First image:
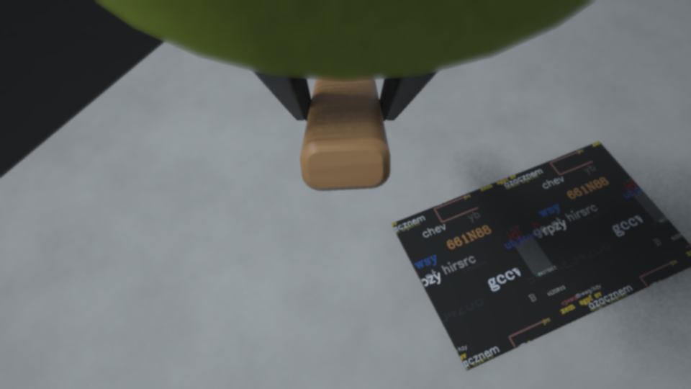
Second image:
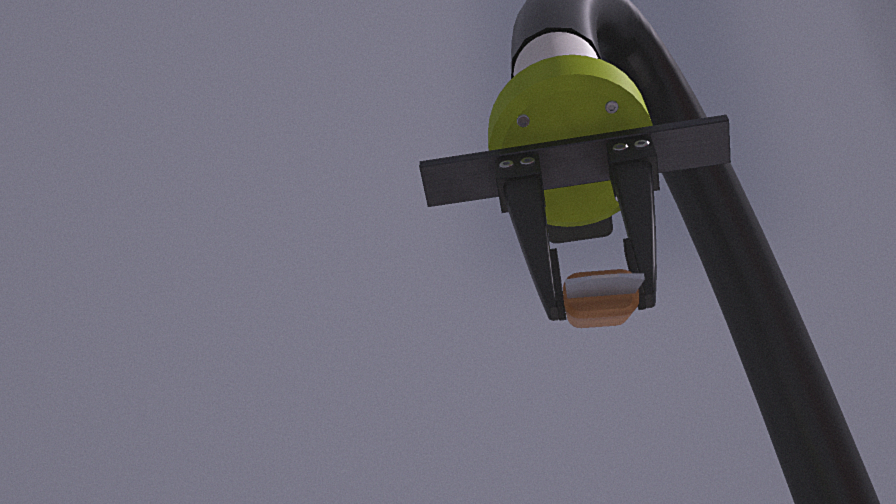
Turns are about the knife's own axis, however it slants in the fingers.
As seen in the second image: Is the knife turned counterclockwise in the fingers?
No

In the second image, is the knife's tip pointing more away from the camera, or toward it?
Toward

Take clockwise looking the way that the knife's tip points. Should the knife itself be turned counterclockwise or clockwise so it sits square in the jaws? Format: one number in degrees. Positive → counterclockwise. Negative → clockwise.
-3
